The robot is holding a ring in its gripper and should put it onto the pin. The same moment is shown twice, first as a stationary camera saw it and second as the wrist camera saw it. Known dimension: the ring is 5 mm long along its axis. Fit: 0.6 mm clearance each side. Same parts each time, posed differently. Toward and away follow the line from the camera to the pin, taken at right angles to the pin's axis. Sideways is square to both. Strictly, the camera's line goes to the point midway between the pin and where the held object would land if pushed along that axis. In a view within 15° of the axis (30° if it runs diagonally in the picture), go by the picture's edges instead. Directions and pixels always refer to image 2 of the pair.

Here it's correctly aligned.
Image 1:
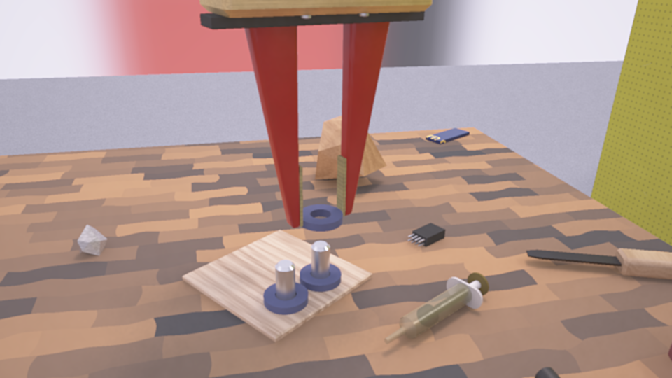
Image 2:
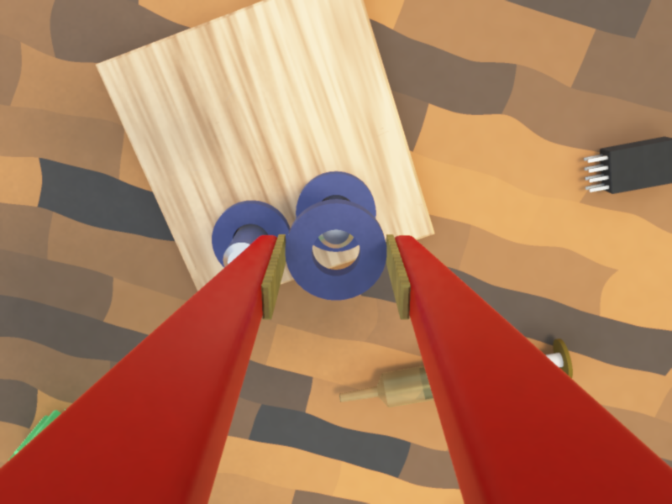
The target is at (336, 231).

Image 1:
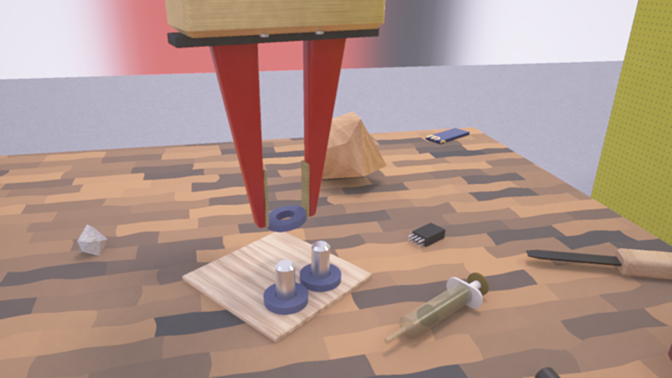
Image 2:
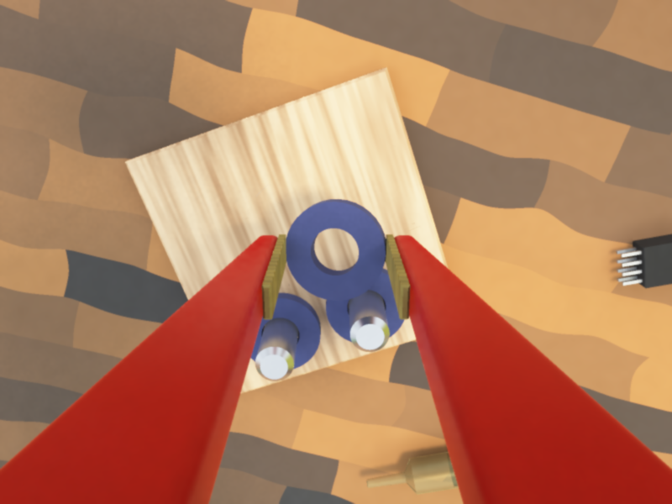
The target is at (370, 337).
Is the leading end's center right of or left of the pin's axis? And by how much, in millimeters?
7 mm left

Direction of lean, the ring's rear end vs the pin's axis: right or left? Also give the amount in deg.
9° left

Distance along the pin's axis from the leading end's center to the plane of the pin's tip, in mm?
5 mm

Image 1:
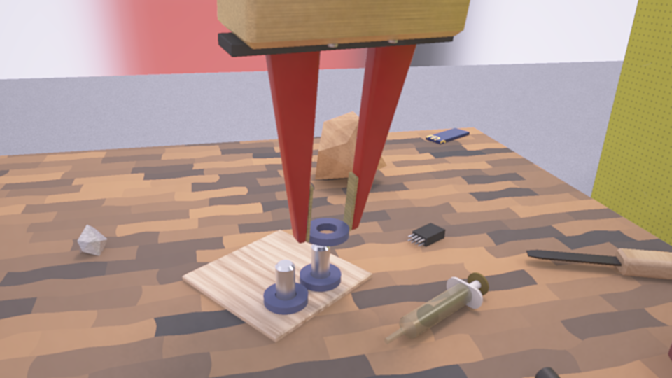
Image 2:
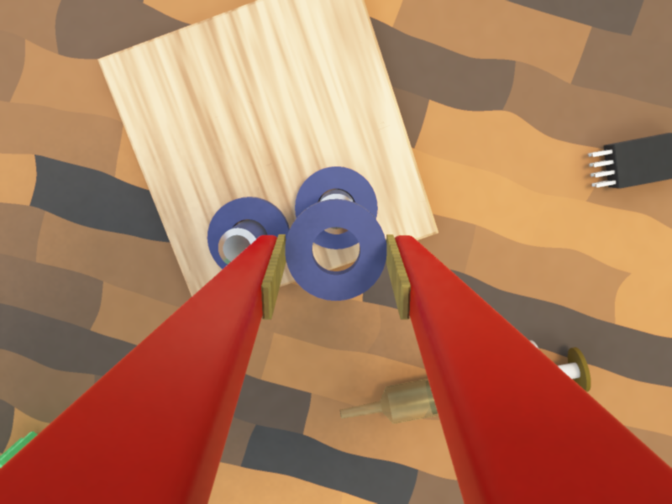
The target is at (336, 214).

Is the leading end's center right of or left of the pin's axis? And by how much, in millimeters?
0 mm

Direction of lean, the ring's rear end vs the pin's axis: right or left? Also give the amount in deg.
0°

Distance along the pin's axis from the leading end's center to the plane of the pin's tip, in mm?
11 mm

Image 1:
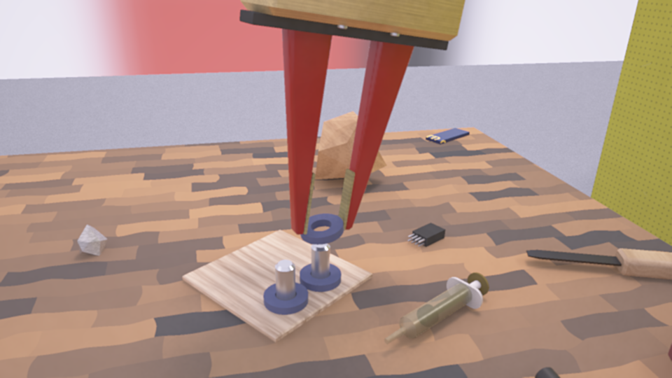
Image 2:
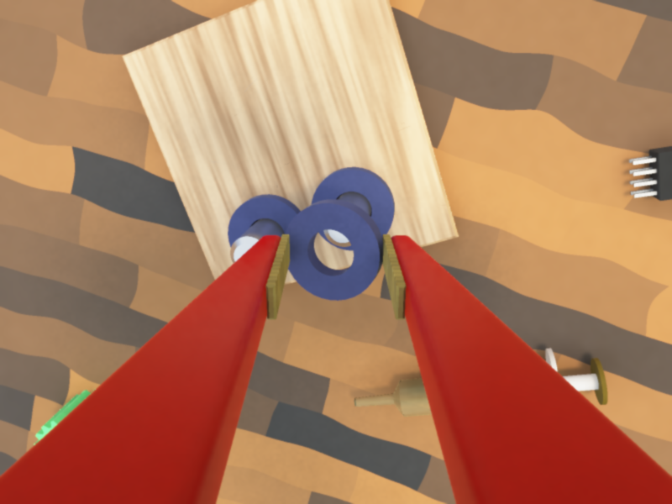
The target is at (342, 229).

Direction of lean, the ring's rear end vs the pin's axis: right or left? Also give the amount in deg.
8° left

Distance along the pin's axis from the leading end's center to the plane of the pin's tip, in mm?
10 mm
